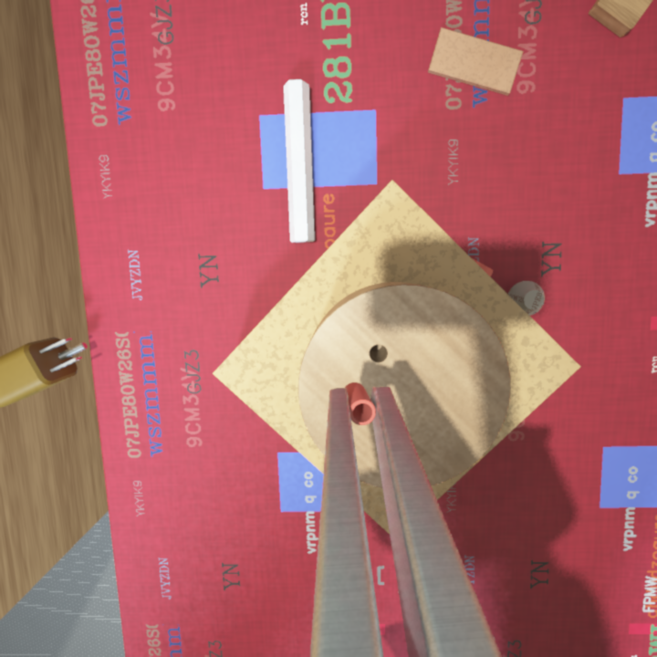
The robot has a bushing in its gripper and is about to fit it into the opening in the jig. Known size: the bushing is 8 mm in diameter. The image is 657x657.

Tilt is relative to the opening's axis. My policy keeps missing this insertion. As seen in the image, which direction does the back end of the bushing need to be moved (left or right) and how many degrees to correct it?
Left, 6 degrees
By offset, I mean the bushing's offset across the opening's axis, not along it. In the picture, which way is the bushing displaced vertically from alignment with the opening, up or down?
Down
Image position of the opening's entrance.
(378, 353)
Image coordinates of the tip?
(354, 393)
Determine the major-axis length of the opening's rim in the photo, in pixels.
19 px
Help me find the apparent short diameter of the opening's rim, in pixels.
18 px
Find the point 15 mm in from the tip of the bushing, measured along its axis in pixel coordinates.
(360, 408)
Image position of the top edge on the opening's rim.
(378, 344)
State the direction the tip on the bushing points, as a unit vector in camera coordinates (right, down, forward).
[-0.08, -0.15, 0.99]
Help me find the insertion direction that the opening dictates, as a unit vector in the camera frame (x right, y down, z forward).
[0.03, -0.14, 0.99]
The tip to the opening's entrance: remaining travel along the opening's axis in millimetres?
Unclear when looking along the axis: about 38 to 58 mm. A look from the side would settle it.
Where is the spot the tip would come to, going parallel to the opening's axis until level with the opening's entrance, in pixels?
(352, 365)
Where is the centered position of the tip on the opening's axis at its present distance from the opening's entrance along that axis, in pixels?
(388, 378)
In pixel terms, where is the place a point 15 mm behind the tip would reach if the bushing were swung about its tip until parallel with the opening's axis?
(355, 407)
